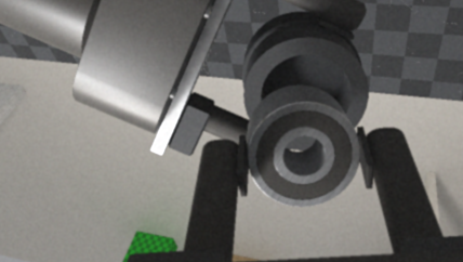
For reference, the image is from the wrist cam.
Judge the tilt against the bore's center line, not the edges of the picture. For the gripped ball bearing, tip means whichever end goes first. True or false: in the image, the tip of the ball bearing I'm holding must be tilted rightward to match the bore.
True

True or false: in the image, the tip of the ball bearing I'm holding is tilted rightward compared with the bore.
False

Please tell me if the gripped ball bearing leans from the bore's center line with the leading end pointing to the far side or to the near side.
Far side

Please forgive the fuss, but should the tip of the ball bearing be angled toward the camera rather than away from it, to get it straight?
Yes

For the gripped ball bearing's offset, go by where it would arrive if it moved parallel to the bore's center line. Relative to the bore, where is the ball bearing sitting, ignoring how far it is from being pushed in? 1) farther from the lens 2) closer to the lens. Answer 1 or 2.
1

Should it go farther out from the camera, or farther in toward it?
Farther in toward the camera, 2 mm.

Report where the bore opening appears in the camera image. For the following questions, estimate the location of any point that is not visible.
(306, 96)

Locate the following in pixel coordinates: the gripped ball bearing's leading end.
(298, 133)

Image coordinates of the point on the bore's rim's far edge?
(312, 135)

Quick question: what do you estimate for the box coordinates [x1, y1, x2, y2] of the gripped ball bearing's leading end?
[247, 85, 348, 179]

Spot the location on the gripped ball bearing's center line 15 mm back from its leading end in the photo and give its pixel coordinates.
(303, 154)

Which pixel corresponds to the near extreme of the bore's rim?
(299, 55)

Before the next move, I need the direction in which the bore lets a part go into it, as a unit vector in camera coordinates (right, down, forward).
[0.00, -0.32, 0.95]

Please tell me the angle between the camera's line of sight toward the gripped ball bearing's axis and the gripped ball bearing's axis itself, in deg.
25.3 degrees

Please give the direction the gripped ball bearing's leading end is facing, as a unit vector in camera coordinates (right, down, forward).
[-0.04, -0.20, 0.98]

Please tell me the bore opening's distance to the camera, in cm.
16.3 cm

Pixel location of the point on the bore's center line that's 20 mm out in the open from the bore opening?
(311, 123)

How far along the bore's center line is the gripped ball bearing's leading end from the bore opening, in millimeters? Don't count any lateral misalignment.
22 mm

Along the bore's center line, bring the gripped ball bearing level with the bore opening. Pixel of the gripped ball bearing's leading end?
(293, 103)

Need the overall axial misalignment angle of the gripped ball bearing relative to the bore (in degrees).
7.8 degrees
